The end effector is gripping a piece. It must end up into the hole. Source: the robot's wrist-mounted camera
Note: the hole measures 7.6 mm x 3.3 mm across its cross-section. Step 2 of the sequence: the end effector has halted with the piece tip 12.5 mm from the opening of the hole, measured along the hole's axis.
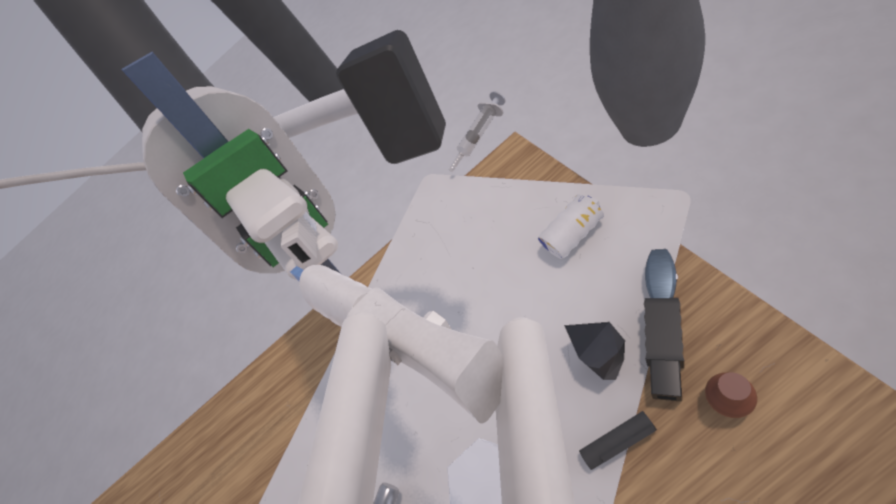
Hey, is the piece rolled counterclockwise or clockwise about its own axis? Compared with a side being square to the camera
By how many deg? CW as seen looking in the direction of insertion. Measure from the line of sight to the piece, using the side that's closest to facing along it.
Clockwise, 16 degrees

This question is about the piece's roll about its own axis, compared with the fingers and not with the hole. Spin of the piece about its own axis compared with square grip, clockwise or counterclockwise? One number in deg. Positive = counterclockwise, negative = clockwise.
36

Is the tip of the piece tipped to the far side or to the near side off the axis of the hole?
Far side

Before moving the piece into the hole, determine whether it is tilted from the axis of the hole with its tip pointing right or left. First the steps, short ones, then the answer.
Tip at [299, 276]
50 mm back along its center line: [401, 334]
If it were straight, that would be at [295, 430]
The difference has a component of 101.2 px right
At about 5.17 px/mm, that's 101.2 / 5.17 = 19.6 mm
Its rear end leans asin(19.6 / 50) = 23° that way, so its tip points left
=> Left

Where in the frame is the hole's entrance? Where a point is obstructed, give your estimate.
[299, 253]

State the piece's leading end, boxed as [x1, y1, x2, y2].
[289, 265, 310, 287]

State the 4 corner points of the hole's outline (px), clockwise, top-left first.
[287, 247], [296, 242], [311, 258], [302, 263]

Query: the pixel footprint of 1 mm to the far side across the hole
2.7

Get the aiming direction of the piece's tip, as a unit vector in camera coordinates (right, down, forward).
[-0.68, -0.21, 0.71]

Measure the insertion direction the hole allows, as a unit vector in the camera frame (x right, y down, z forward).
[-0.27, -0.57, 0.78]
